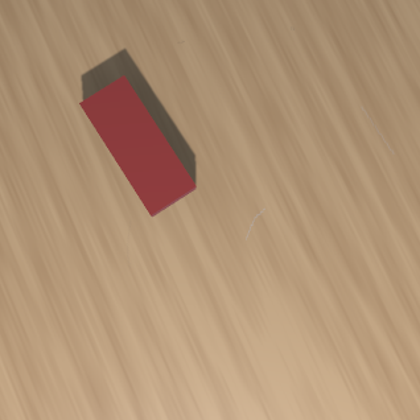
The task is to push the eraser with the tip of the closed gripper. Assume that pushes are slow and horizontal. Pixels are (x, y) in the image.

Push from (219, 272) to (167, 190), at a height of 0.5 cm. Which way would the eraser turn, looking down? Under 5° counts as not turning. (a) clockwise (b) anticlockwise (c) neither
c
